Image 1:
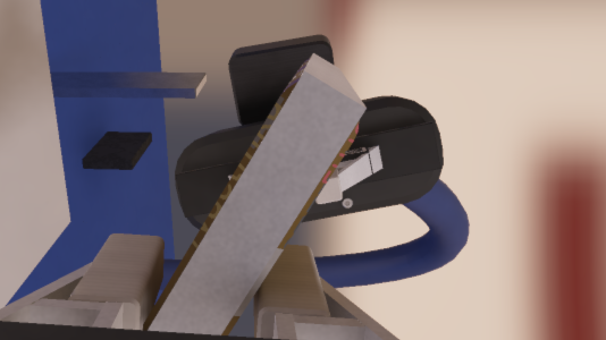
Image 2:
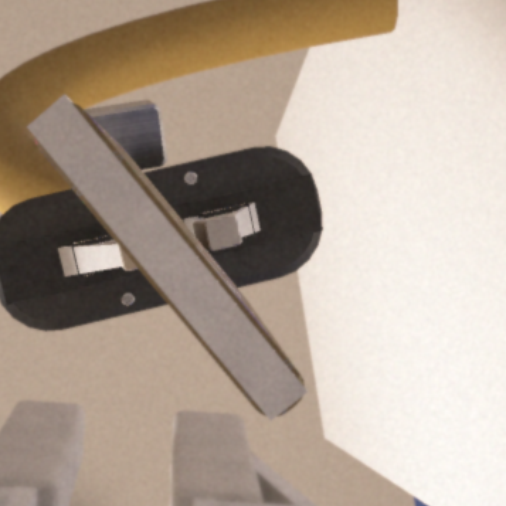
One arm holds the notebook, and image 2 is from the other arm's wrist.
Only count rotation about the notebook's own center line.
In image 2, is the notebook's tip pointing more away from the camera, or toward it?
Toward

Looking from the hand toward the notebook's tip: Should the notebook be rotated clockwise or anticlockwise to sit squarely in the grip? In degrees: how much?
Anticlockwise, 26.7°
